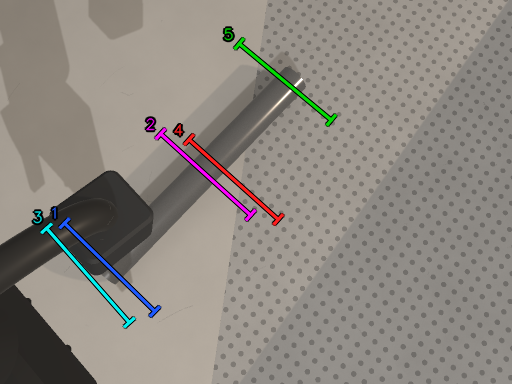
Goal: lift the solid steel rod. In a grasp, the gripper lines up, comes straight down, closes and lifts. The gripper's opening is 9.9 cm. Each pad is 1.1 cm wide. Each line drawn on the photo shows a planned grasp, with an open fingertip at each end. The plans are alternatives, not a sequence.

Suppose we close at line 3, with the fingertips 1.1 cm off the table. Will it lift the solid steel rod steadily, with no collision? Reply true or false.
false

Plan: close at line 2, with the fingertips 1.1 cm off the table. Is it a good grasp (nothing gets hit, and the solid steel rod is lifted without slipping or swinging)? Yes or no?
Yes

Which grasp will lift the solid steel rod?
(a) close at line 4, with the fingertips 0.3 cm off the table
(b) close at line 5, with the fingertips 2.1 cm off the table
(a)
